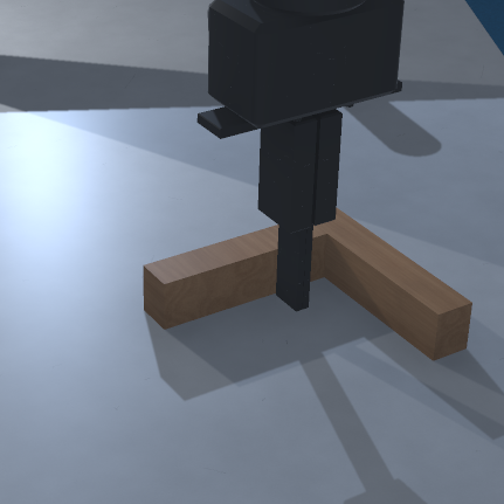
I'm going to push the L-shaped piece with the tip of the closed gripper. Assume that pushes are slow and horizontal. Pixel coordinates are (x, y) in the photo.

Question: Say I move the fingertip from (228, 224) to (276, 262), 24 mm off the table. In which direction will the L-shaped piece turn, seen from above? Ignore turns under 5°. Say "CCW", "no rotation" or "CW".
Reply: CCW
